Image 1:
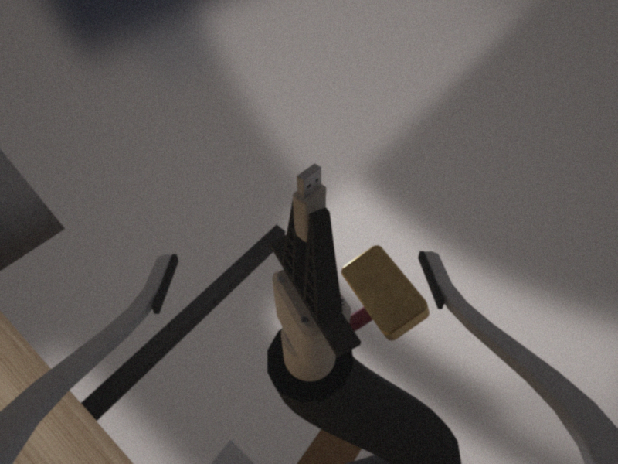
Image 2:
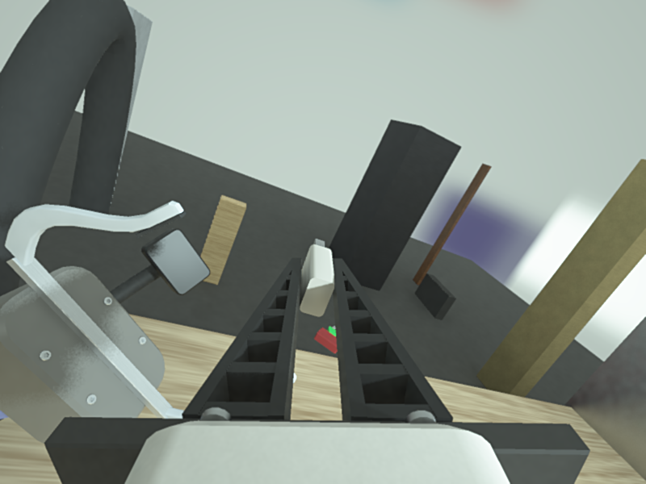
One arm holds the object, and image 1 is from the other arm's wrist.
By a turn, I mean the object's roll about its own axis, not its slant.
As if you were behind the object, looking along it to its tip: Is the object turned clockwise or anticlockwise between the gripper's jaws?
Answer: clockwise
